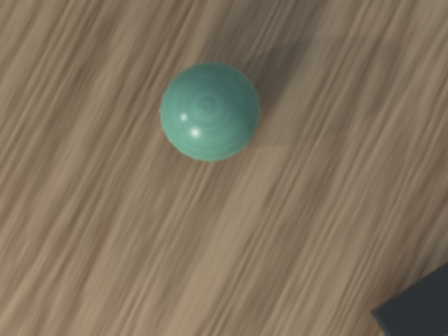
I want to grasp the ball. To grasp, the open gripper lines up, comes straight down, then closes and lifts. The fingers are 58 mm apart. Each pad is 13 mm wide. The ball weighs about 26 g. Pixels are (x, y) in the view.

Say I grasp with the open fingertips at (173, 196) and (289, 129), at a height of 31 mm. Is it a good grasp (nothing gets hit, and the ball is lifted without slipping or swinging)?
No
